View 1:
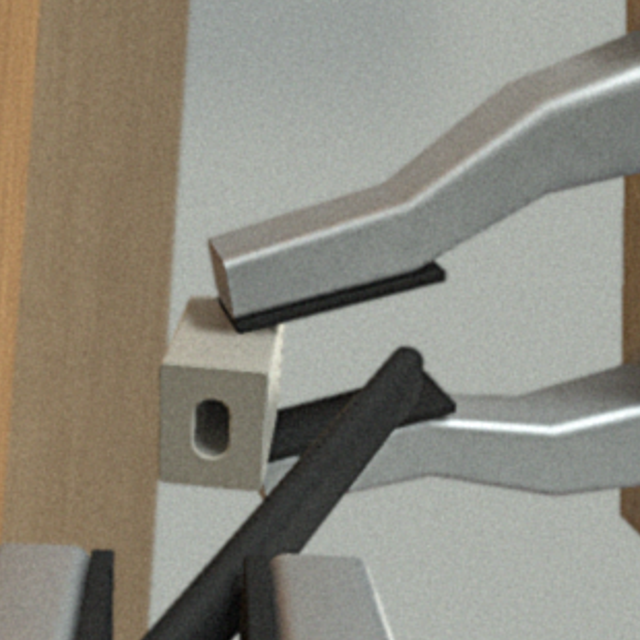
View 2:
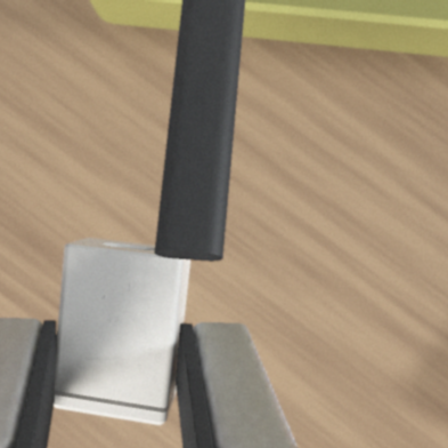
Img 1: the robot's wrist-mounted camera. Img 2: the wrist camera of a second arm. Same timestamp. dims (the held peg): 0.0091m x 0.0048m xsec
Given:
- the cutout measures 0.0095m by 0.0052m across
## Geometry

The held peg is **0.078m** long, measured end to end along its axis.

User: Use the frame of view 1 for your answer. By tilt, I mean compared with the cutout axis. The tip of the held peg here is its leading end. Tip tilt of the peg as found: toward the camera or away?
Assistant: As found, the tip is tilted 3° toward the camera.
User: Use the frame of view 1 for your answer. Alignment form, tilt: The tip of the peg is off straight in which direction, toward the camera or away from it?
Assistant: The tip is off straight by 3° toward the camera.
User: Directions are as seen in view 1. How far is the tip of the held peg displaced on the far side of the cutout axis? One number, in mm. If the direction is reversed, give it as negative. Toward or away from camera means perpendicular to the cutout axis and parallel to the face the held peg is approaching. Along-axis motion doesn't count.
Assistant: -14.1
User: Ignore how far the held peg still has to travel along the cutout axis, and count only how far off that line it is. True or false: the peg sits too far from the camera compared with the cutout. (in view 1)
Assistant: False
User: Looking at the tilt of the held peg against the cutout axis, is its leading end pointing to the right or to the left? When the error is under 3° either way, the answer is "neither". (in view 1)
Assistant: right
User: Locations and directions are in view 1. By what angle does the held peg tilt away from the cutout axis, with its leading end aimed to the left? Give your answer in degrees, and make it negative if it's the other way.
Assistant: -19
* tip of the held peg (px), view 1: [405, 375]
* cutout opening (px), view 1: [211, 429]
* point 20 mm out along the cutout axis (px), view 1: [190, 497]
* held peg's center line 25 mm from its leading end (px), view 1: [339, 456]
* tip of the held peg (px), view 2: [188, 255]
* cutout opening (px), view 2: [131, 246]
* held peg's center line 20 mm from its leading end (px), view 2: [202, 115]
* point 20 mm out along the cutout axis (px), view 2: [142, 132]
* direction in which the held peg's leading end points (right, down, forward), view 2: [-0.12, 0.97, -0.21]
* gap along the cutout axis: 2.5 mm
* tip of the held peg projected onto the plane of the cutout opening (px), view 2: [186, 274]
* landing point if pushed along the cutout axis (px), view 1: [405, 368]
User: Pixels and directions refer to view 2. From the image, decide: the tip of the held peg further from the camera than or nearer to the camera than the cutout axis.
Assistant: nearer
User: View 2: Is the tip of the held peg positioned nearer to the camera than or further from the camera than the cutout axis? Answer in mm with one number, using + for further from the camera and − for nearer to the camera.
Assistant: -28.4
